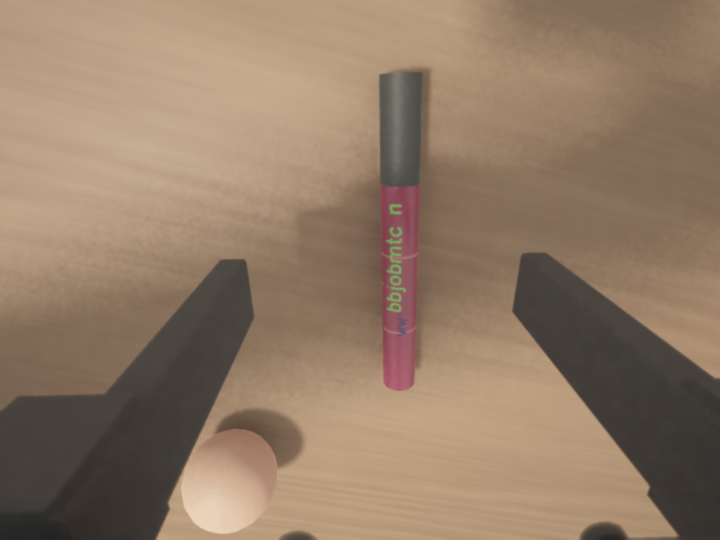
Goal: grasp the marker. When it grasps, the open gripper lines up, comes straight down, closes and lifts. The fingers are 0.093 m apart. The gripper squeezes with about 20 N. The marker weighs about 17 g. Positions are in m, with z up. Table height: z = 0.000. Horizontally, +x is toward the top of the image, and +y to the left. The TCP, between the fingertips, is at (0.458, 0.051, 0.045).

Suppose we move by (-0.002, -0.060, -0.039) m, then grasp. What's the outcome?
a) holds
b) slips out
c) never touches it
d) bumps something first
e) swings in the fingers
d
